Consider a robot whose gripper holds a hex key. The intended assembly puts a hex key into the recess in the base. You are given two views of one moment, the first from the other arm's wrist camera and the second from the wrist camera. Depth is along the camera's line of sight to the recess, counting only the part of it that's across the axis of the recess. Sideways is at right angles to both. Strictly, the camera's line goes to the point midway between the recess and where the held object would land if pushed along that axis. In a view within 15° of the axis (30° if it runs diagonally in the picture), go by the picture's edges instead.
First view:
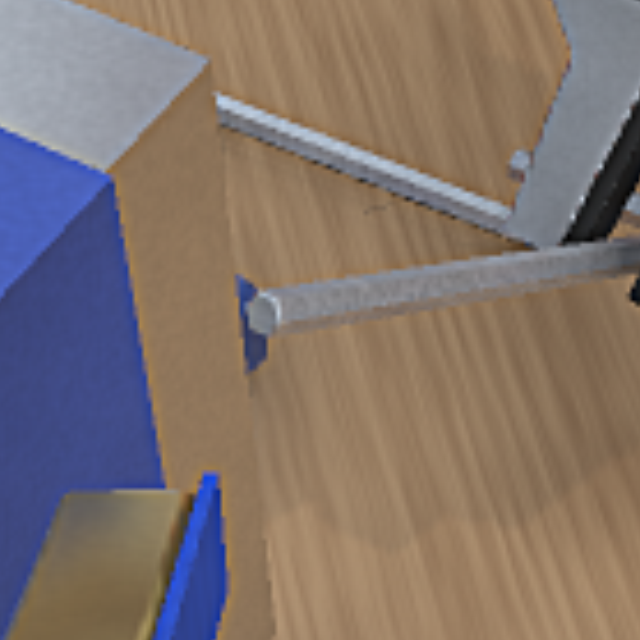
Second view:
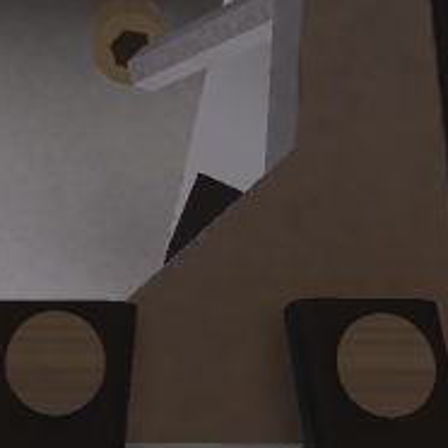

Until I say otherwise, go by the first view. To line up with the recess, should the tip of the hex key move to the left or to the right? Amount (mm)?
Left, 1.1 mm
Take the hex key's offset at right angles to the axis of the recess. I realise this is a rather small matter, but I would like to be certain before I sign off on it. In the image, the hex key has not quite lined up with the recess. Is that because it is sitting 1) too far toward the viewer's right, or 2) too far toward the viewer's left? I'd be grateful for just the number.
1
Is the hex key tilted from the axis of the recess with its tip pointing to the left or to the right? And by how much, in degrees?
Left, 25°
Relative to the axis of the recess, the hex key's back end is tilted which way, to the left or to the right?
Right
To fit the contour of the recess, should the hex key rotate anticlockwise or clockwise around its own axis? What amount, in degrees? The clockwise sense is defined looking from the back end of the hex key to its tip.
Anticlockwise, 8°
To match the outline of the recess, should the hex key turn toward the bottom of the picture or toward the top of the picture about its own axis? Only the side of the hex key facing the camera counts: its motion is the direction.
Down
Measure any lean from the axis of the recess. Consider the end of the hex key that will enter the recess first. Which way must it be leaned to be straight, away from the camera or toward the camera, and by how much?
Away from the camera, 26°
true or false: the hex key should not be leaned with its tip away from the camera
false
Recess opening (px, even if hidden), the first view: (203,362)
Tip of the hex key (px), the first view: (262,314)
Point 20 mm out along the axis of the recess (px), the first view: (339,200)
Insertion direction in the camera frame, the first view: [-0.48, 0.69, -0.54]
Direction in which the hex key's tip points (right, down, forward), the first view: [-0.54, 0.16, -0.83]
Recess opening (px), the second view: (131,49)
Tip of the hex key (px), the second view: (145,70)
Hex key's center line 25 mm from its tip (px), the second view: (261,14)
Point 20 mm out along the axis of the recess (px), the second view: (144,139)
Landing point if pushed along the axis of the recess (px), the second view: (141,41)
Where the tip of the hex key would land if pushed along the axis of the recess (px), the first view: (212,373)
